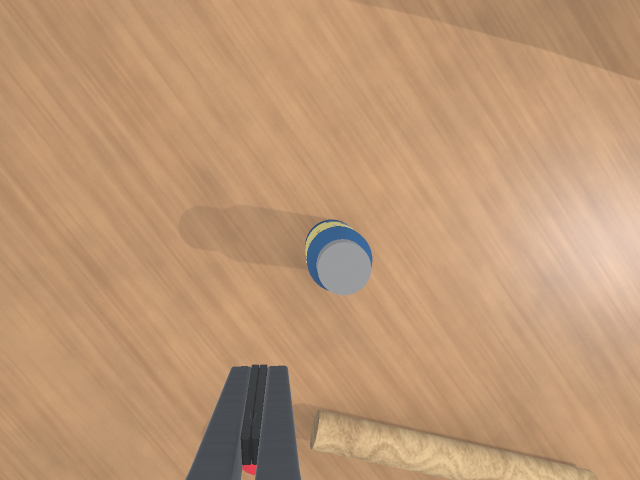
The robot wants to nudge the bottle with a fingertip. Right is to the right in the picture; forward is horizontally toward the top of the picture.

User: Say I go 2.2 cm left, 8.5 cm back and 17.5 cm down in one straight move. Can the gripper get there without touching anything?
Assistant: Yes.
